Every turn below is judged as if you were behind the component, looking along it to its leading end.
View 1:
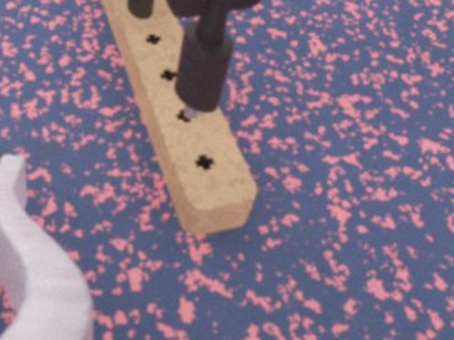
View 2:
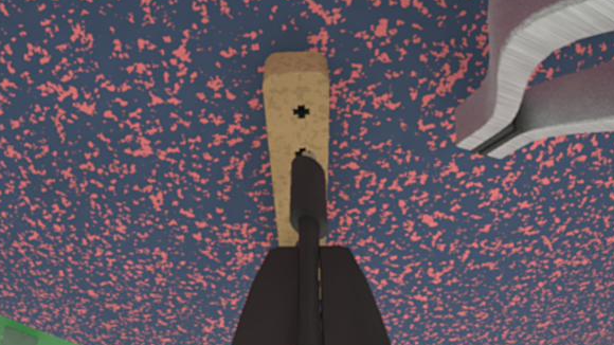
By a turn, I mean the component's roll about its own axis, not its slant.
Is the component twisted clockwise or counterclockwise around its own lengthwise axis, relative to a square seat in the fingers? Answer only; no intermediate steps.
counterclockwise

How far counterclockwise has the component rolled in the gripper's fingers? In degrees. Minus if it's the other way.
28

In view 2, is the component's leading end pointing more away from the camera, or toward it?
away
